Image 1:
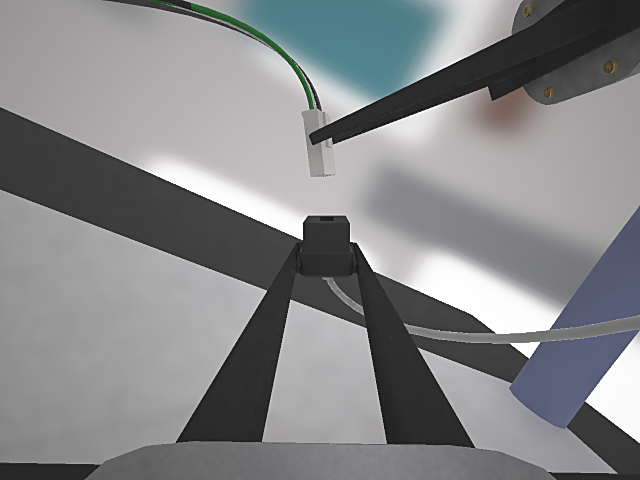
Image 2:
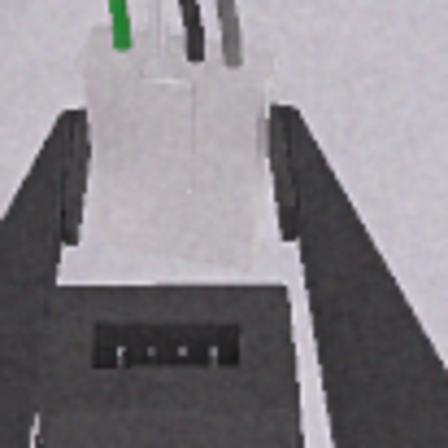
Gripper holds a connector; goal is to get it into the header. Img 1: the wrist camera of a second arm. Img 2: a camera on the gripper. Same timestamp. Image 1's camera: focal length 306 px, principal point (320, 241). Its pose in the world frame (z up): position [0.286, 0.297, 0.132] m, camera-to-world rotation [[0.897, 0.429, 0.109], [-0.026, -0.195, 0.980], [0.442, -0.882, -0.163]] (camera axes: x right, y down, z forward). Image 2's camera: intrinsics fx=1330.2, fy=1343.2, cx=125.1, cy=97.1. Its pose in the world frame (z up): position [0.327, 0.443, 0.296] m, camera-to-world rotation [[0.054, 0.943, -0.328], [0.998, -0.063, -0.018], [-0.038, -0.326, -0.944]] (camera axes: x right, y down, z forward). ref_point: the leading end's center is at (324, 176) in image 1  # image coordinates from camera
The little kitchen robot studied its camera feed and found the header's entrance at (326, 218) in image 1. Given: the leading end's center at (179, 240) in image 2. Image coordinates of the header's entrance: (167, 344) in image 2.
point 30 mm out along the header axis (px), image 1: (326, 154)
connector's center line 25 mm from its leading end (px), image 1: (317, 121)
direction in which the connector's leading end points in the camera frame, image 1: [0.12, 0.98, 0.17]
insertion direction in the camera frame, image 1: [0.01, 0.98, 0.18]
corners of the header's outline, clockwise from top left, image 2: (92, 323), (241, 322), (244, 366), (90, 368)
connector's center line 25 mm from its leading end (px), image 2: (177, 76)
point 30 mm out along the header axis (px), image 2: (161, 193)
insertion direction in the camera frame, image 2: [0.04, 0.71, 0.70]
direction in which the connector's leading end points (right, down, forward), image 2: [0.03, 0.79, 0.61]
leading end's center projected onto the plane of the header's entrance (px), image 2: (181, 338)
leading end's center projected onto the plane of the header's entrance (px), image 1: (324, 218)
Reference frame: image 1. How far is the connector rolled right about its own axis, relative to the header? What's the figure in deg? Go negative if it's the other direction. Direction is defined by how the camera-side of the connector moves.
-16
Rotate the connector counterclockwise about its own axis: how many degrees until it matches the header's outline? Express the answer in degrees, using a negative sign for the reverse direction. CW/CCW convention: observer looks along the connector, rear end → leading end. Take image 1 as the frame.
+16
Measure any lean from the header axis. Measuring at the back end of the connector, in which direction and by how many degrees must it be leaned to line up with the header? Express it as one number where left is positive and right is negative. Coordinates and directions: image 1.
-7°
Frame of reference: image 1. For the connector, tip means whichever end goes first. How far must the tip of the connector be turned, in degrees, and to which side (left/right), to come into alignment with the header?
7 degrees, left
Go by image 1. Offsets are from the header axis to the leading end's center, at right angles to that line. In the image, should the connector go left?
No
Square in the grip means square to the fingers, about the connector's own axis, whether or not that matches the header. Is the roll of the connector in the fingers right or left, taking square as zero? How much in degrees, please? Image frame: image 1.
left, 16 deg
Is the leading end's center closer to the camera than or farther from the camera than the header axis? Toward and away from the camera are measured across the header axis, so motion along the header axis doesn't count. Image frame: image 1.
farther
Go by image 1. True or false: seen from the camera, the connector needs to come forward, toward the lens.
True
